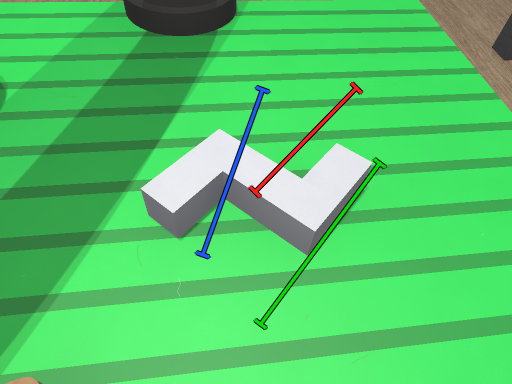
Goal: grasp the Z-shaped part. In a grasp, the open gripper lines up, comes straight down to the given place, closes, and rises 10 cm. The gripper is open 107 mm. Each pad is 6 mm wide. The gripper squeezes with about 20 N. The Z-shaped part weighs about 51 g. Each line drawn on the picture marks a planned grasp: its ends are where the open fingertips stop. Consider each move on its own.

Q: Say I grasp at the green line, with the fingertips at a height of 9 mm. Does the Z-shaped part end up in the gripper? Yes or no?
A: No

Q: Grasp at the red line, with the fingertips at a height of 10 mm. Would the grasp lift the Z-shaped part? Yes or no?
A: No

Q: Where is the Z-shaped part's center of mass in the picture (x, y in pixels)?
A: [260, 188]
